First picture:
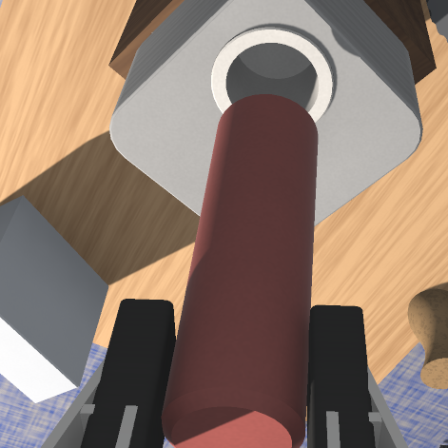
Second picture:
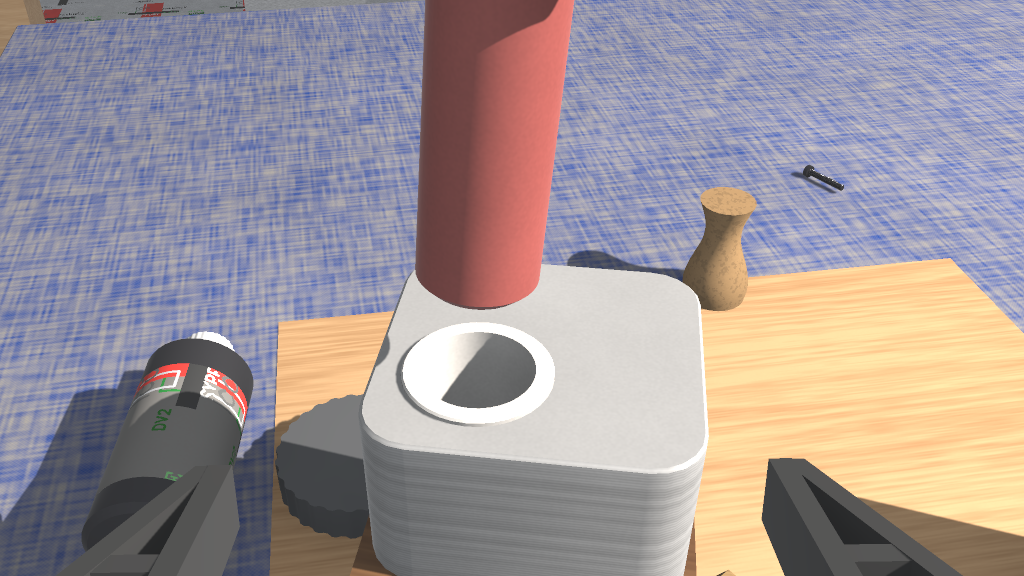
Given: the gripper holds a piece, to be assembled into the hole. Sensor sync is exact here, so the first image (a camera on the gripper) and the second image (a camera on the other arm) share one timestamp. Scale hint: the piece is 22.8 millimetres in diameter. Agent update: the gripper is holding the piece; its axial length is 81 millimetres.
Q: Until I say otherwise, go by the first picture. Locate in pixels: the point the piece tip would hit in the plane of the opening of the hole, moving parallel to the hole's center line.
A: (272, 86)

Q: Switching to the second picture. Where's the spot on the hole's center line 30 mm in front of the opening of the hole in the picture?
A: (476, 240)

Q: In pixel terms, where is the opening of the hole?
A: (478, 368)

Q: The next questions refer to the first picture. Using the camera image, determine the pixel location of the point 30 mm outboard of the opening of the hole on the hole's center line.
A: (266, 153)

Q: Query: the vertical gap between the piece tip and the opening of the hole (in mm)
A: 21.3 mm

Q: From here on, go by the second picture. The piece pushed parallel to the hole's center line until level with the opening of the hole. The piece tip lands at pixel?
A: (477, 368)

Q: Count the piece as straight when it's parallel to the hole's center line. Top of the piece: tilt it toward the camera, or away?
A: Toward

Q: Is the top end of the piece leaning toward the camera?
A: No

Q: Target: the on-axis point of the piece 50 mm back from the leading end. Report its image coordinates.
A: (498, 11)

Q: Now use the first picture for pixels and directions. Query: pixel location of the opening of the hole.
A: (272, 86)

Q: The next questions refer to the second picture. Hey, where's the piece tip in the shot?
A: (476, 280)

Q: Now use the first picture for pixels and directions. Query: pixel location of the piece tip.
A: (268, 131)

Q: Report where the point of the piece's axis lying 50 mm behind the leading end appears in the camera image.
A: (248, 295)

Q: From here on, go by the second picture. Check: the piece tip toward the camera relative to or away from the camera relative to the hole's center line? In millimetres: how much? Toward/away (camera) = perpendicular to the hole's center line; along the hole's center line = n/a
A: 0.0 mm
